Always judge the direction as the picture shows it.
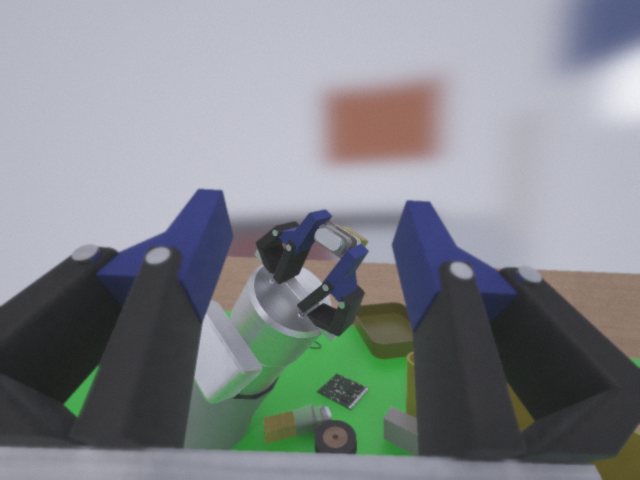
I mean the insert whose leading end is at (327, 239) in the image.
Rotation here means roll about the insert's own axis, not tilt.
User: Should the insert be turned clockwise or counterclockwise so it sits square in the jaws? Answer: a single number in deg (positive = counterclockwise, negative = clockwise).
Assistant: -10
